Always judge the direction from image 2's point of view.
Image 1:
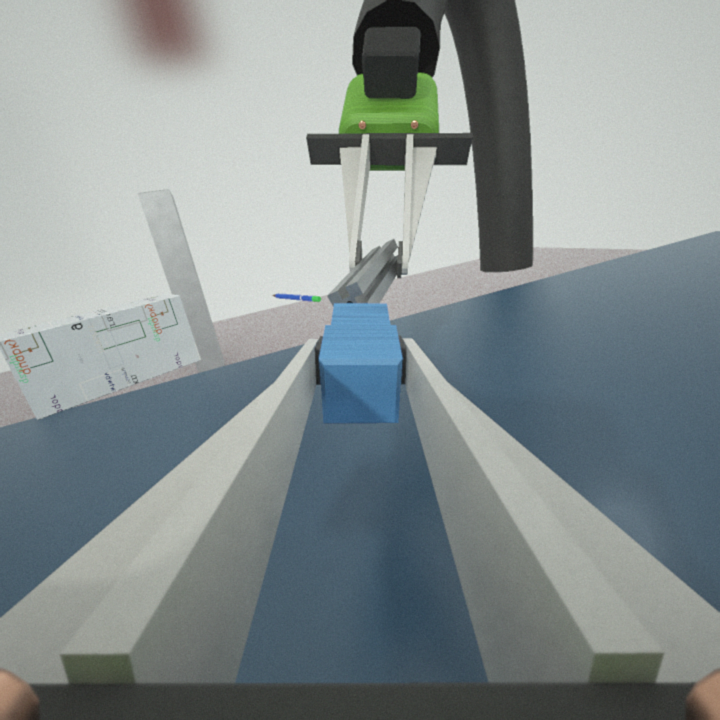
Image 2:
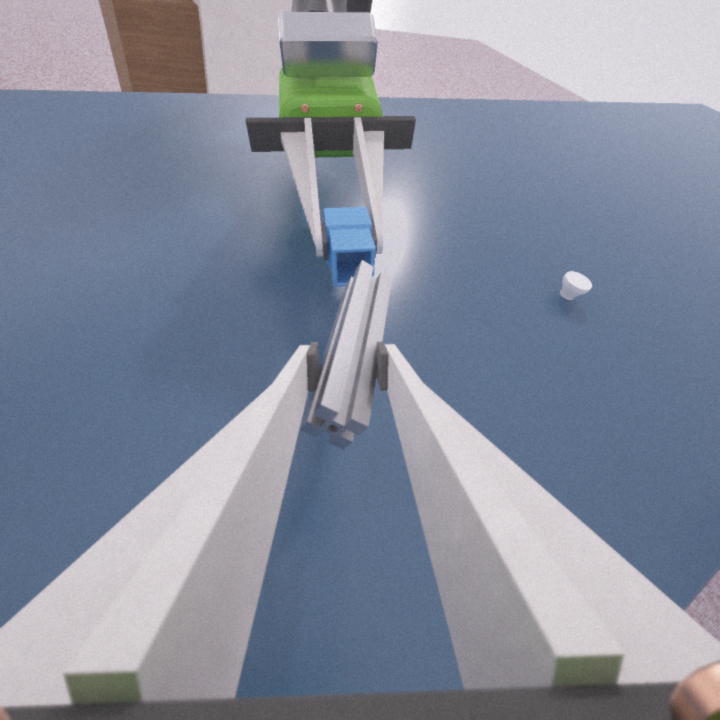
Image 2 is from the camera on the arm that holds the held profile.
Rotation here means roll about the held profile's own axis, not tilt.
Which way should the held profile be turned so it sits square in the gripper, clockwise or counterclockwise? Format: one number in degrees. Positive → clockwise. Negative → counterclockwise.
-29
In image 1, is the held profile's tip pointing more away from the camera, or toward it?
Toward
